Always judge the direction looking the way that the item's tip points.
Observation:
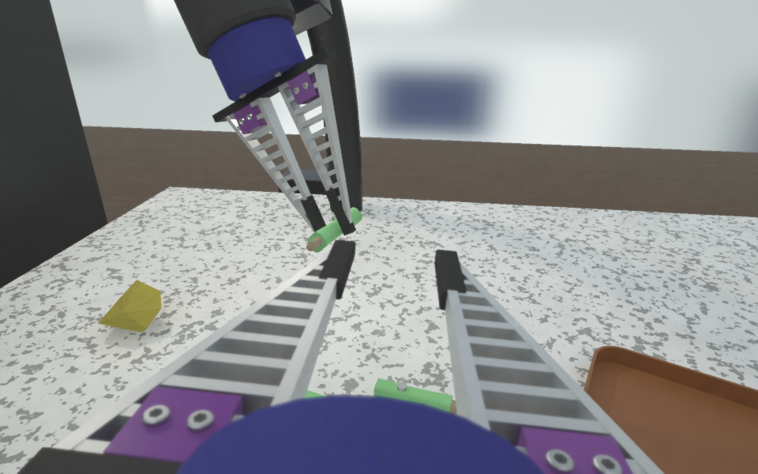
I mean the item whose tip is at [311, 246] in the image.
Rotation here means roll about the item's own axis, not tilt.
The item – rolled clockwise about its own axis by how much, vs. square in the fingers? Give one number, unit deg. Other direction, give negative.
18
